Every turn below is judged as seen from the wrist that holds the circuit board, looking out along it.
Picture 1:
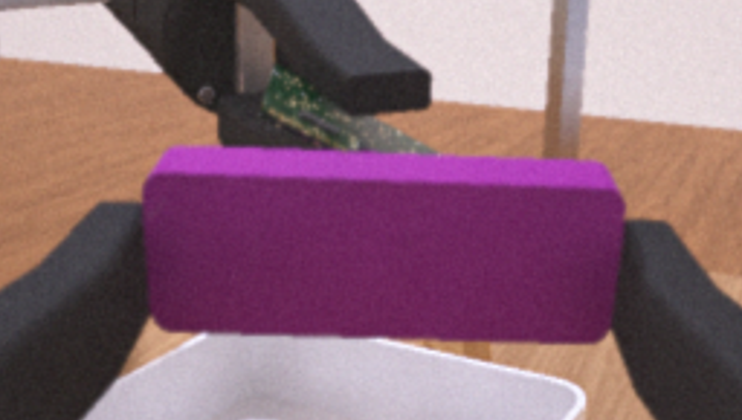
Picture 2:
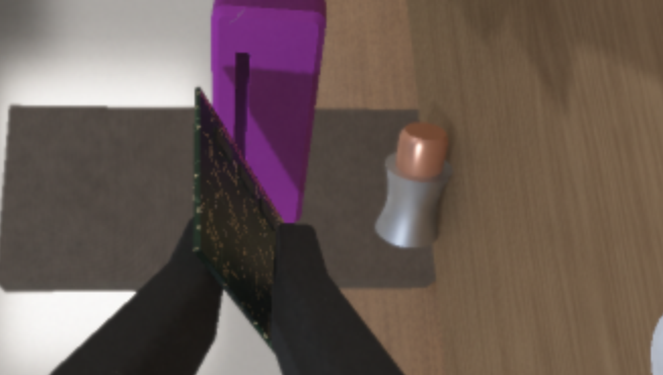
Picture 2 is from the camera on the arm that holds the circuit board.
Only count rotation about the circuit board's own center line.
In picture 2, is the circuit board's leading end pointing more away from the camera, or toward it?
away

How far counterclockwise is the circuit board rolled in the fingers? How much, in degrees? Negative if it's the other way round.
28

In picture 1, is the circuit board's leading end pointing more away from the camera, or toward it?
toward

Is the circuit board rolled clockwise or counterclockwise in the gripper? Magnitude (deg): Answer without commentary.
counterclockwise, 28 degrees
